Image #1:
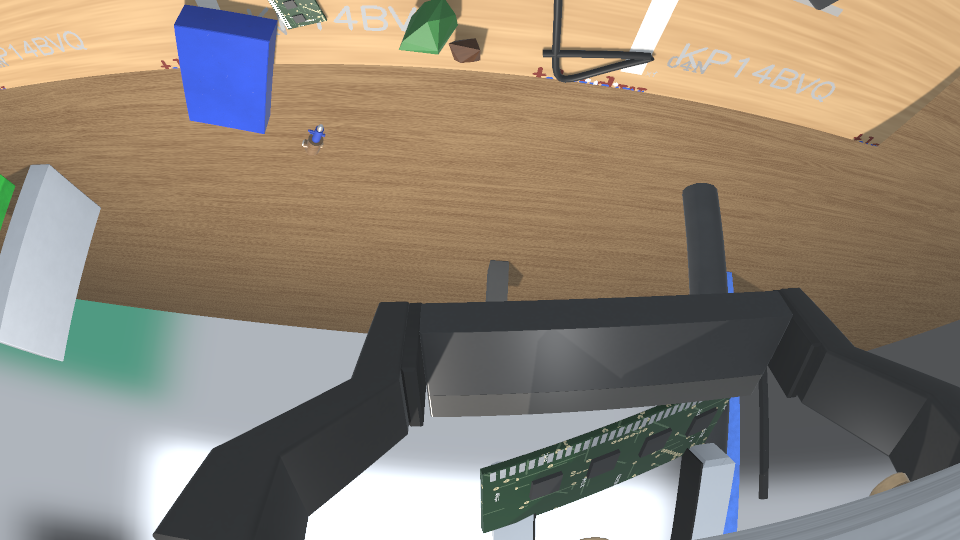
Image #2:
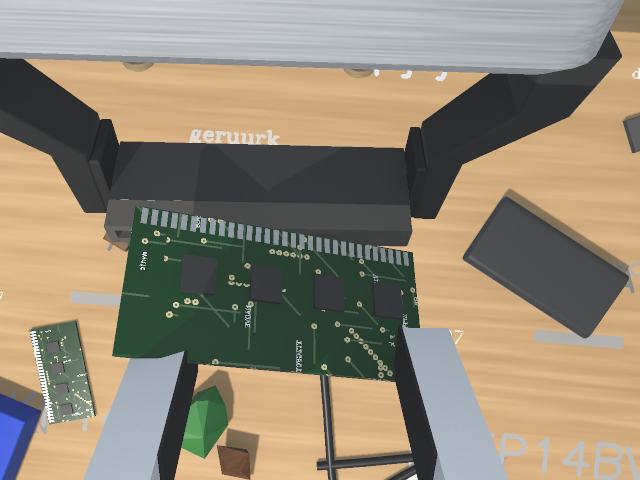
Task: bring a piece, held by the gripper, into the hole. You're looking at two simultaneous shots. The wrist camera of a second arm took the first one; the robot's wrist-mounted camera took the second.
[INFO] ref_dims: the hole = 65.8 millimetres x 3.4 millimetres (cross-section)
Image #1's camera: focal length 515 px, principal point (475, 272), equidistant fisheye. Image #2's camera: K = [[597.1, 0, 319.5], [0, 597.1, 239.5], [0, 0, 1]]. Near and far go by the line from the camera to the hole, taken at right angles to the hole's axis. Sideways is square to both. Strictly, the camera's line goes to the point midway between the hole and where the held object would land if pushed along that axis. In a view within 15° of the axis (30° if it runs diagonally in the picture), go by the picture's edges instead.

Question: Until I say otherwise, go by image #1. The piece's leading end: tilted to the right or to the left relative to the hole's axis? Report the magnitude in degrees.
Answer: 0°
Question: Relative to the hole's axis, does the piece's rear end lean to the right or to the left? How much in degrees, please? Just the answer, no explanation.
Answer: 0°
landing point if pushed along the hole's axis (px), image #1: (630, 415)
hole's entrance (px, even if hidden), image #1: (600, 395)
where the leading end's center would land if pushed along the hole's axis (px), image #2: (283, 224)
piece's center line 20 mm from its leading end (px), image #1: (610, 466)
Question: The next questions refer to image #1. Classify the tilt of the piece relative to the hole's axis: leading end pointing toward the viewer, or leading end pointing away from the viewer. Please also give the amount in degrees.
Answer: 1° toward
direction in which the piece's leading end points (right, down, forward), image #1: [-0.02, -0.77, -0.64]
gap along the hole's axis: 2 mm
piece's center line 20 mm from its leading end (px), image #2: (282, 316)
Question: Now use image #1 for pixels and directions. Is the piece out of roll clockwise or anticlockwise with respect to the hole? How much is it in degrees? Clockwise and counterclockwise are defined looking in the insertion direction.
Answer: 18° clockwise
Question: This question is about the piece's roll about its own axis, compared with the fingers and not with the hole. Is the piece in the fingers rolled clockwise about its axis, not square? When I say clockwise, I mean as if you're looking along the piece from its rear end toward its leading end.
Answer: yes
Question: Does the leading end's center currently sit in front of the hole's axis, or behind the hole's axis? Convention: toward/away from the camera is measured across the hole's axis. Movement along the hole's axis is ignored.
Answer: in front
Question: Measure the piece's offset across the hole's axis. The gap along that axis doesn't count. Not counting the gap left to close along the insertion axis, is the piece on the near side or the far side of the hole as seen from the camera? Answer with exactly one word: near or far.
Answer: near
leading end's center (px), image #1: (628, 420)
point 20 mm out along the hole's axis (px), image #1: (586, 446)
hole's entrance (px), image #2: (260, 236)
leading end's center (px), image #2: (283, 231)
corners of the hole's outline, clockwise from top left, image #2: (114, 230), (402, 235), (400, 242), (118, 237)
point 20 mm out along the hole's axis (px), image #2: (257, 317)
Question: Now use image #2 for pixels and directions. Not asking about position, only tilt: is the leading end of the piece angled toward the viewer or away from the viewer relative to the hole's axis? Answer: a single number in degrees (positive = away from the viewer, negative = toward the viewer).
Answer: -1
